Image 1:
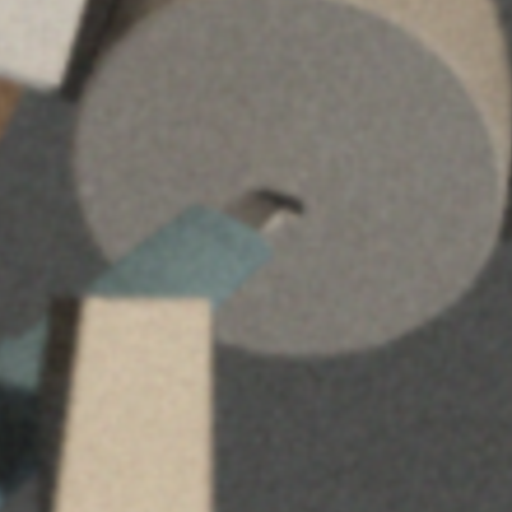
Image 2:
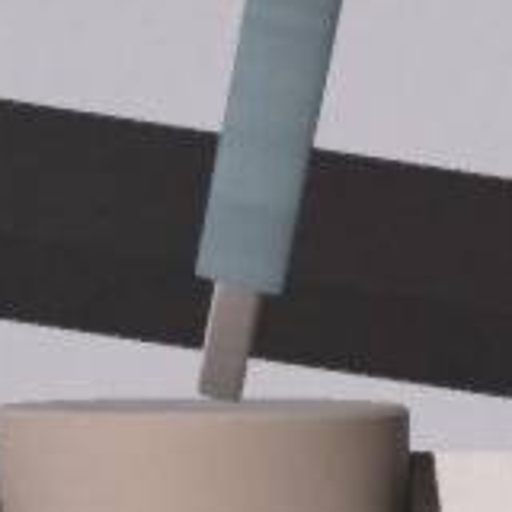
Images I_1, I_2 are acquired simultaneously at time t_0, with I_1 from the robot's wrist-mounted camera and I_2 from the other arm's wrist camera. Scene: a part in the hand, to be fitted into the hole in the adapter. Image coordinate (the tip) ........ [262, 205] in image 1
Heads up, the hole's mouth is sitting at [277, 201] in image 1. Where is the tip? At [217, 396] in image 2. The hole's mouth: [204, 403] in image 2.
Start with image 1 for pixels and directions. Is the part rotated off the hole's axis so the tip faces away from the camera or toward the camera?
away
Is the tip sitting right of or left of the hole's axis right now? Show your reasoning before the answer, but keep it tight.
Tip at [262, 205], hole at [277, 201]
Gap along the axis ≈ 0.5 mm
Pushed straight in, it lands at [263, 201]
Its miss has a component of 14.1 px left
Scale that way ≈ 13.09 px/mm
Offset = 14.1 / 13.09 = 1.1 mm
So: left
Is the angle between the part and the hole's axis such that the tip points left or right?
right
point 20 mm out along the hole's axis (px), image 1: [239, 351]
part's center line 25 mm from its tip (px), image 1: [172, 279]
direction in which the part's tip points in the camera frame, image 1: [0.29, -0.27, 0.92]
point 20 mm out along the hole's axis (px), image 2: [202, 156]
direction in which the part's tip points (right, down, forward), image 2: [-0.20, 0.91, 0.36]
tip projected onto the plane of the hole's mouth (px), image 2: [217, 403]
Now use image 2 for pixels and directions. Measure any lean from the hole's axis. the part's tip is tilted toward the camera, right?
no
